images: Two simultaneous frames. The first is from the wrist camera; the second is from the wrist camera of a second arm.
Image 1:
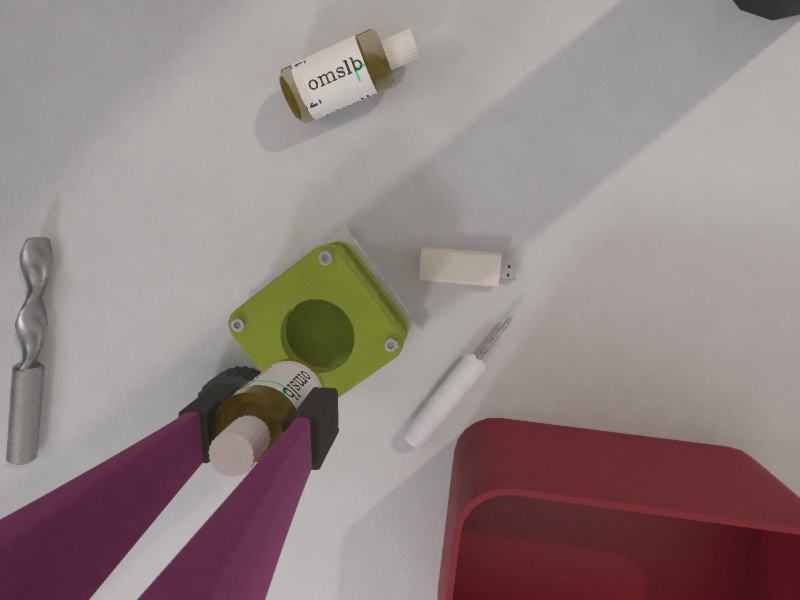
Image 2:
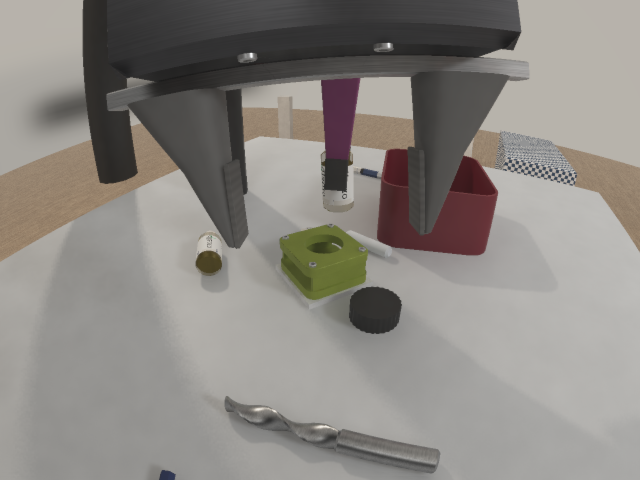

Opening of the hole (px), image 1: (317, 336)
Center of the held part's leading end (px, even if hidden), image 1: (294, 388)
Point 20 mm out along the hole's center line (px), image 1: (302, 350)
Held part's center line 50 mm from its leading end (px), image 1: (238, 447)
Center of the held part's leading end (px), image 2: (338, 207)
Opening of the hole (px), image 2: (324, 243)
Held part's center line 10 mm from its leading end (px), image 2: (338, 194)
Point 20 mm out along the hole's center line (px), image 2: (324, 220)
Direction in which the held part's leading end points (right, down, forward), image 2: [0.05, 0.89, 0.46]
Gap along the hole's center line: 31 mm
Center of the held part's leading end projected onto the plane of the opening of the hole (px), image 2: (337, 244)
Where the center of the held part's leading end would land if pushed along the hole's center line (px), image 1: (318, 362)
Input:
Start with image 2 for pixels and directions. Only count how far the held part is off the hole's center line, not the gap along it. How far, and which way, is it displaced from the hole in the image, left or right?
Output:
11 mm right
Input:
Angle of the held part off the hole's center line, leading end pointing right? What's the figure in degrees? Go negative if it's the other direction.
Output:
2.8
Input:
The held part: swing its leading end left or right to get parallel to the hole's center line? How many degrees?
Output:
Left, 2.8 degrees
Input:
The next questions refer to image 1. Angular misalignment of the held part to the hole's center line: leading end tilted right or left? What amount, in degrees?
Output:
Left, 1.2 degrees
